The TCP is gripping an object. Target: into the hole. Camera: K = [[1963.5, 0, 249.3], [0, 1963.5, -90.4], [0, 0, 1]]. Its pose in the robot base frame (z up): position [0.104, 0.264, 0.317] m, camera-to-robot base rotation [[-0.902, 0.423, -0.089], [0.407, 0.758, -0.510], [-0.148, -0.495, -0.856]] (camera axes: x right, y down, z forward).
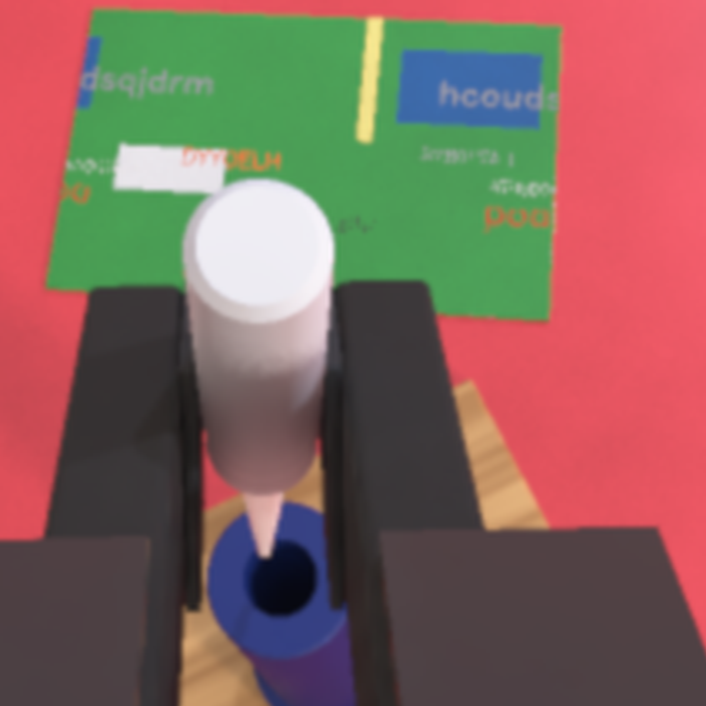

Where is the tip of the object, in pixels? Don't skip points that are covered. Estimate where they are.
(264, 550)

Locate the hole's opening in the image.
(280, 578)

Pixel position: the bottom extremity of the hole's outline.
(280, 618)

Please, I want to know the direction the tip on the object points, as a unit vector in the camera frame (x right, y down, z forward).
[0.01, 0.49, 0.87]

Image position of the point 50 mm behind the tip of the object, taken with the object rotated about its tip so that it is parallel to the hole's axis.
(193, 442)

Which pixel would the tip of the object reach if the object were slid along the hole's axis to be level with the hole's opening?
(272, 563)

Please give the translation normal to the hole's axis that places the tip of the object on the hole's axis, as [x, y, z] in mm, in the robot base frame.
[-0.1, 2.0, 0.0]

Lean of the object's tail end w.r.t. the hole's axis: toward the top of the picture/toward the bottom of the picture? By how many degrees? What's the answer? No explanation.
0°

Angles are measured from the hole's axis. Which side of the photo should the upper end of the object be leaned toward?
The left.

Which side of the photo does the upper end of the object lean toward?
The right.

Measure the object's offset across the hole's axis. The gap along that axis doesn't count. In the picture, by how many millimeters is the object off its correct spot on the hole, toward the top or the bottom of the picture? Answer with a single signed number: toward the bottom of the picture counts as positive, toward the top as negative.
-1.8 mm

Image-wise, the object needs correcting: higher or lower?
Lower

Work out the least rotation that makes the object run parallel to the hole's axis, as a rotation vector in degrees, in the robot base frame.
[4, 7, 0]

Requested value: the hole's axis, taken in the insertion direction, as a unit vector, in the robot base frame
[0.00, 0.00, -1.00]
